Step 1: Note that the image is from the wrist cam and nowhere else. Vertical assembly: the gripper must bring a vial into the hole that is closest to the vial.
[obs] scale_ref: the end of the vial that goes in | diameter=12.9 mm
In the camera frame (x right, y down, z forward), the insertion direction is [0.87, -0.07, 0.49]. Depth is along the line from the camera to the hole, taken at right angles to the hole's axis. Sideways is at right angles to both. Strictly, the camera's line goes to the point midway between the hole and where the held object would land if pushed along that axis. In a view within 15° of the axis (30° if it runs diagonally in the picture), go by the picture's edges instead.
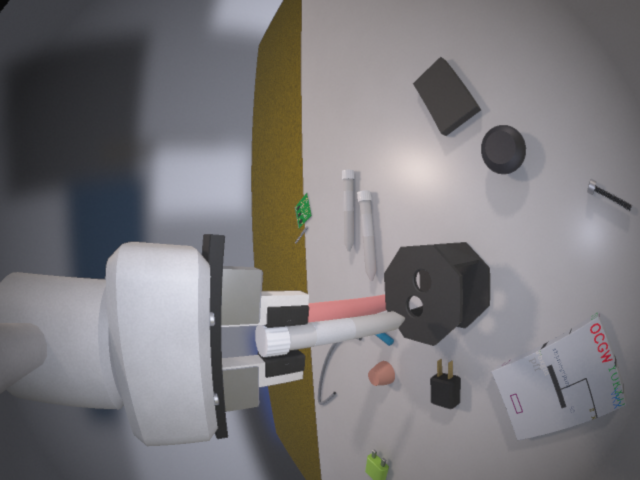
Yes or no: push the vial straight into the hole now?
No. Tilt the vial's back end 4° toward the bottom of the picture and 9° away from the viewer, pivoting on its tip. Shift the vial 5.7 mm toward the top of the picture. Then push it straight in.
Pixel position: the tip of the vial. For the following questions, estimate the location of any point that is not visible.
(403, 318)
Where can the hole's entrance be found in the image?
(414, 307)
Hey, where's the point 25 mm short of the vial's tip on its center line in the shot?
(379, 323)
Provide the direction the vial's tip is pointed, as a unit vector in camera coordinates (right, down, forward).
[0.81, 0.06, 0.58]
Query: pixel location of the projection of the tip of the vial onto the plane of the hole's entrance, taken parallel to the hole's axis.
(416, 314)
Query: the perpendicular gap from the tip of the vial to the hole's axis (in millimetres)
5.8
